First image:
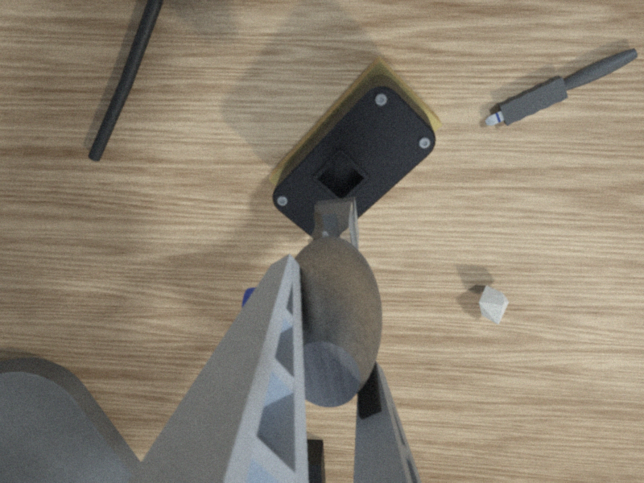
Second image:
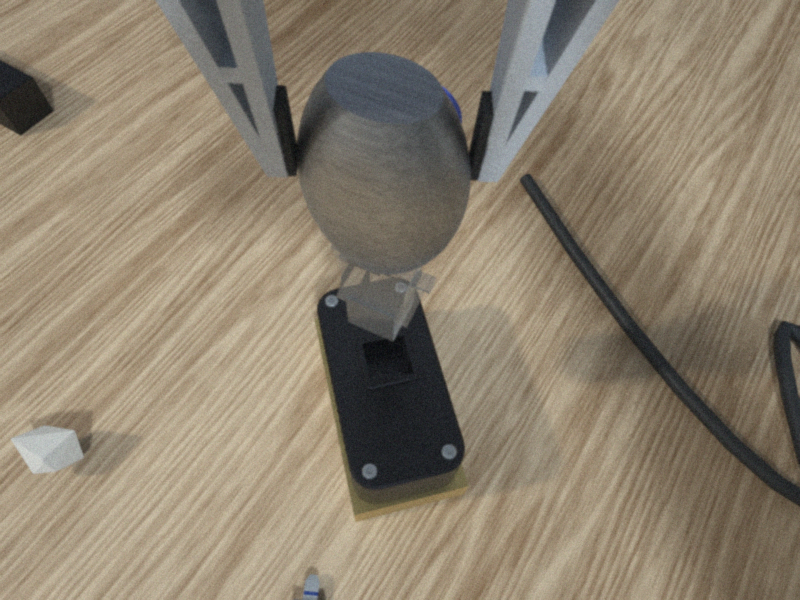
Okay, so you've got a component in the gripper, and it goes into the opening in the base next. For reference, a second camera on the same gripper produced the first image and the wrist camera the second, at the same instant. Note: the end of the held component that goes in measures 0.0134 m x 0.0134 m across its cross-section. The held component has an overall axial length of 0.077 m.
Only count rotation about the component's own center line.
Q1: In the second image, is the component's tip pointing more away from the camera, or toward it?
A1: Away
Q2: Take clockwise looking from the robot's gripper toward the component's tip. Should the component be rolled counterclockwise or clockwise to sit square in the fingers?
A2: Counterclockwise
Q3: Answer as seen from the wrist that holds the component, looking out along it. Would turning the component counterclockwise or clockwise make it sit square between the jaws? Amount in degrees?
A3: Counterclockwise, 25°
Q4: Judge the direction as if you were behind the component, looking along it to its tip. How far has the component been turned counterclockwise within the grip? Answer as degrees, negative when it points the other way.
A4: -25
